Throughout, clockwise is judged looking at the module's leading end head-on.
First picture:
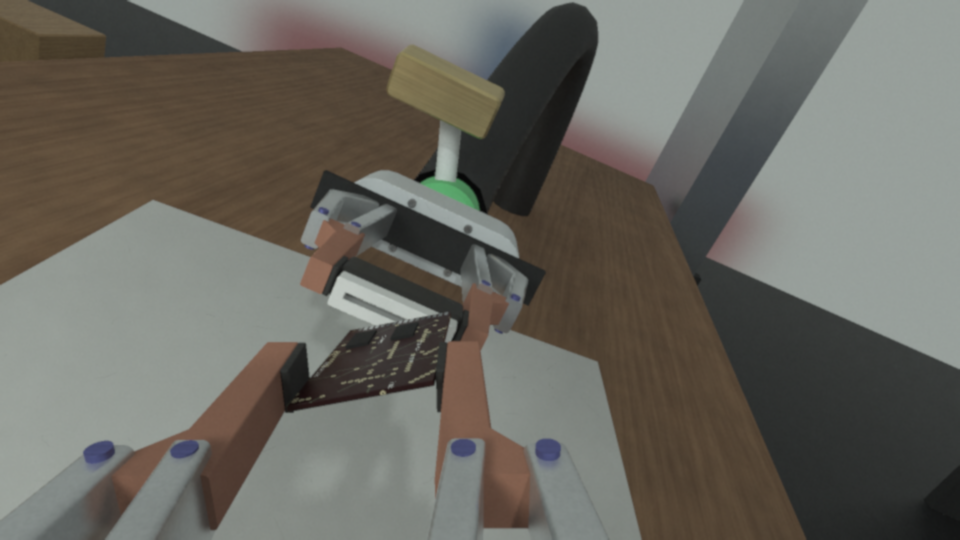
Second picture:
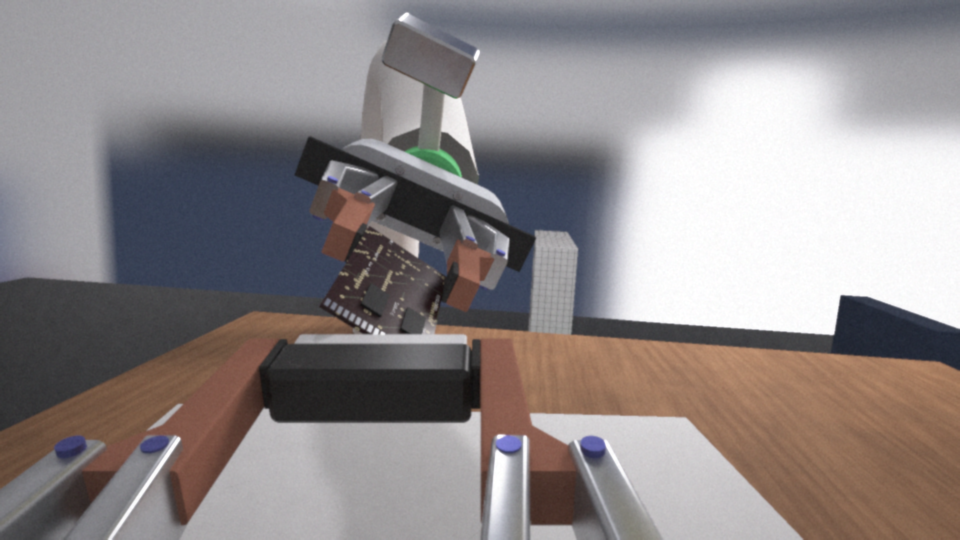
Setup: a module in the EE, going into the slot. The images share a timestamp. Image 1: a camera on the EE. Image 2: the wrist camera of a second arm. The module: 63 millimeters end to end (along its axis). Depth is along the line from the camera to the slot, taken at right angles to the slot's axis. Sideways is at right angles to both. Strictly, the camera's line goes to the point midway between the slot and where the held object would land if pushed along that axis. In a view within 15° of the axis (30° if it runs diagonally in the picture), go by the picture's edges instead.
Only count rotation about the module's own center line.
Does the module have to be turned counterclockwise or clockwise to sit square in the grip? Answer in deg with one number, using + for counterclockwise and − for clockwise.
11
